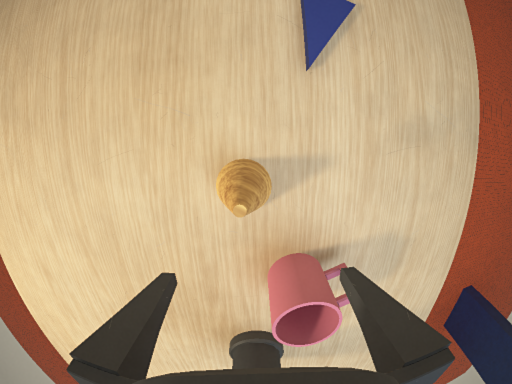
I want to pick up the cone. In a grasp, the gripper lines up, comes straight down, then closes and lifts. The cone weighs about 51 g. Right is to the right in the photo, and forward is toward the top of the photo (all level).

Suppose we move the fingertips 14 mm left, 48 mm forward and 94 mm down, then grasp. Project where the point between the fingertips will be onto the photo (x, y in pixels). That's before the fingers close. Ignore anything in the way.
(239, 155)

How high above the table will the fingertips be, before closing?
54 mm

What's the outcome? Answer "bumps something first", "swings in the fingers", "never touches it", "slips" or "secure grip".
never touches it

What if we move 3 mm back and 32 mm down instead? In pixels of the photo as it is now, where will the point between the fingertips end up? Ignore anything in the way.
(257, 251)

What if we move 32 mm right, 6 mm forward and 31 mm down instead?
(309, 238)

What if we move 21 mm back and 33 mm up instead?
(259, 359)

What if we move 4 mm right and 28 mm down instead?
(263, 250)

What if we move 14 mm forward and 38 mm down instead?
(257, 222)

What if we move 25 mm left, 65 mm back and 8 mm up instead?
(218, 360)

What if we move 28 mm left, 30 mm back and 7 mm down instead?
(210, 309)

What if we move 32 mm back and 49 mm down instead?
(256, 271)
